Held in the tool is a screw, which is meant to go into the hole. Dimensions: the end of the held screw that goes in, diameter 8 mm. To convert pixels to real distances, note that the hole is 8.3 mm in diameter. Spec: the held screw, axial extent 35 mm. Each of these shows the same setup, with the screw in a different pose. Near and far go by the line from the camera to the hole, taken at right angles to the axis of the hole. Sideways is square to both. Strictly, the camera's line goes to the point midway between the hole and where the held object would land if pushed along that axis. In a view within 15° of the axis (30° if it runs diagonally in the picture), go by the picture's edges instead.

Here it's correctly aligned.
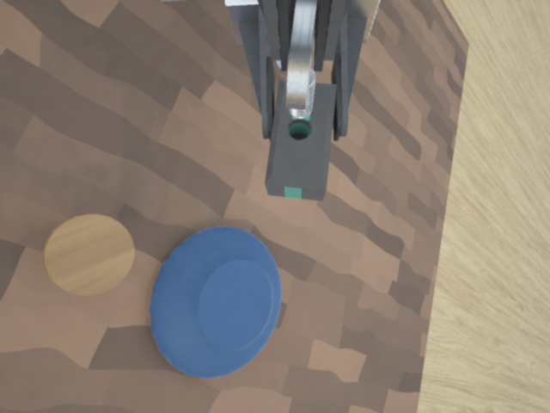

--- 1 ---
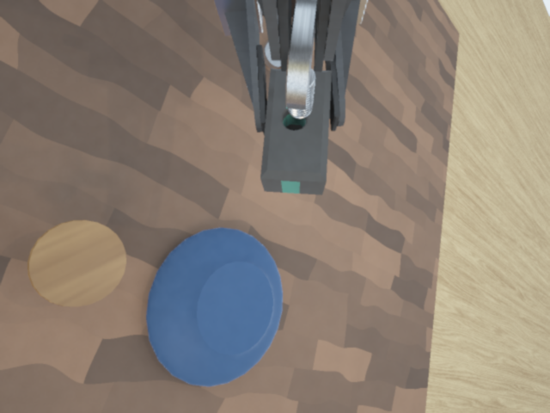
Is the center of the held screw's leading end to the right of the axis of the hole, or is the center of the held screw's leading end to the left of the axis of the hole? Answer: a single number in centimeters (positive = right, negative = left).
0.18
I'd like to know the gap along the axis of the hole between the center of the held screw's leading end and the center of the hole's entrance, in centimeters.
0.72 cm

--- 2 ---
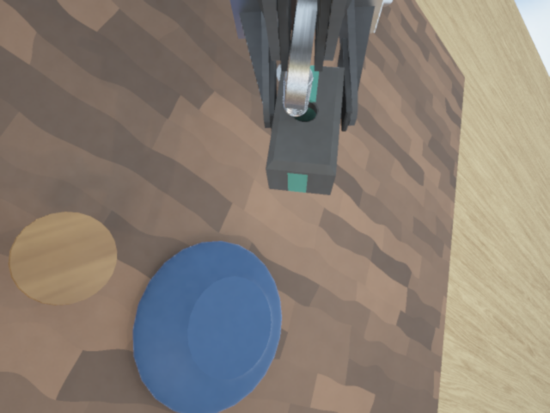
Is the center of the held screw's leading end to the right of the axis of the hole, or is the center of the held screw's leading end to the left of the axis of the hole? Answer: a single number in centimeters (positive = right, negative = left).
-0.30
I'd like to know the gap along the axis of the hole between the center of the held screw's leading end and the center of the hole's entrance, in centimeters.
0.25 cm

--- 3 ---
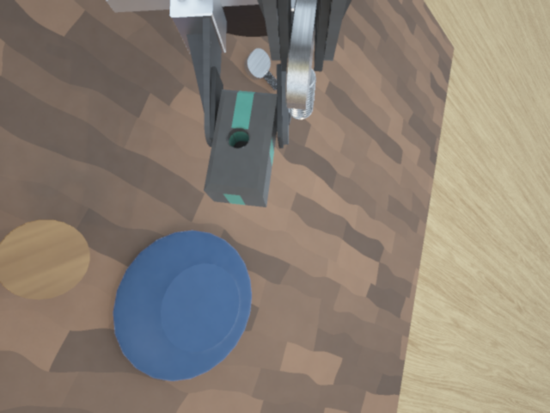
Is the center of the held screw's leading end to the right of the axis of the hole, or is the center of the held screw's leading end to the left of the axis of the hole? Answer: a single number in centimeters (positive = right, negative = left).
2.27
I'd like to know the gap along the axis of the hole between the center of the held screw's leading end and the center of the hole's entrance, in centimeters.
1.71 cm

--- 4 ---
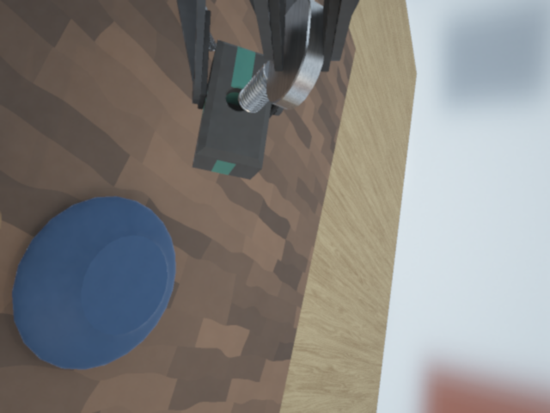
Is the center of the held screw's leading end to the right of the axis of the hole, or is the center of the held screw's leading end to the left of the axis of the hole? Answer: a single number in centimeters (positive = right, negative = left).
0.35
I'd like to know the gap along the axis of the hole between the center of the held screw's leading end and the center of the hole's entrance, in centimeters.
0.82 cm

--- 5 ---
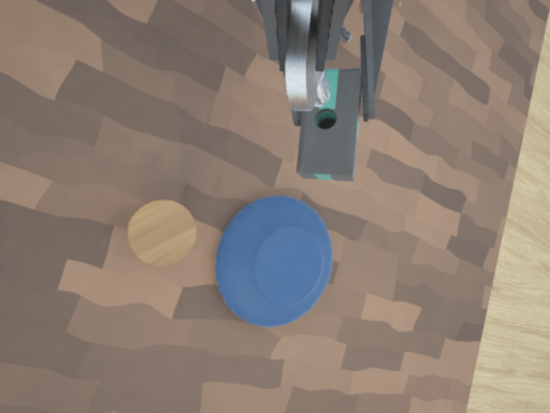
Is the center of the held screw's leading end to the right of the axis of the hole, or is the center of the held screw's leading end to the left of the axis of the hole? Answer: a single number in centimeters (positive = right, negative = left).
0.00
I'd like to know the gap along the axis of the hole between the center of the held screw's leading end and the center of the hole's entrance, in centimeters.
2.31 cm

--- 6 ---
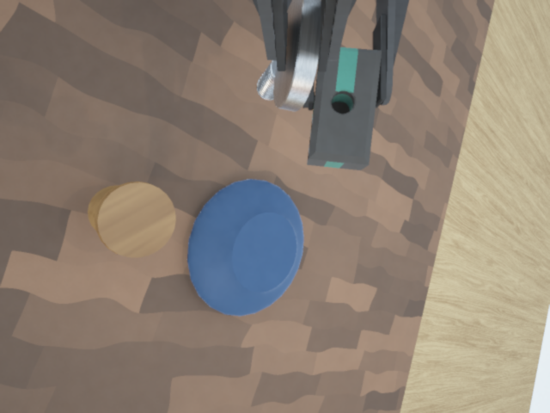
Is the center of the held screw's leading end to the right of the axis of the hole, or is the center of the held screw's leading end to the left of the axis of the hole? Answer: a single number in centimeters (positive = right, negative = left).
-2.54
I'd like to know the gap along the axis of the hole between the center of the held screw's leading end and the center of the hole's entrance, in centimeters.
1.44 cm

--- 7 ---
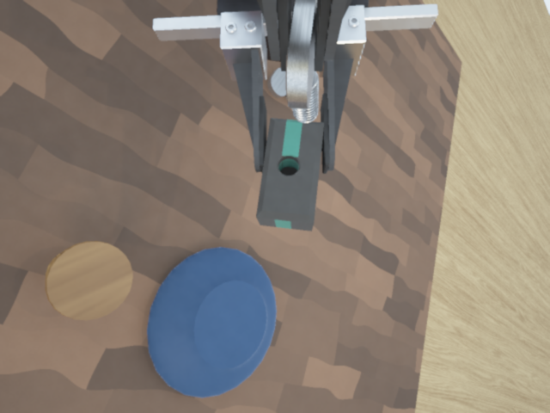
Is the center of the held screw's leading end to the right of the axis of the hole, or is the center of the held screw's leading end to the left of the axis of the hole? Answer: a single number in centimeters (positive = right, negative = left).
0.55
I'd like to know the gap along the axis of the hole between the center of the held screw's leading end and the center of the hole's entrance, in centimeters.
2.54 cm
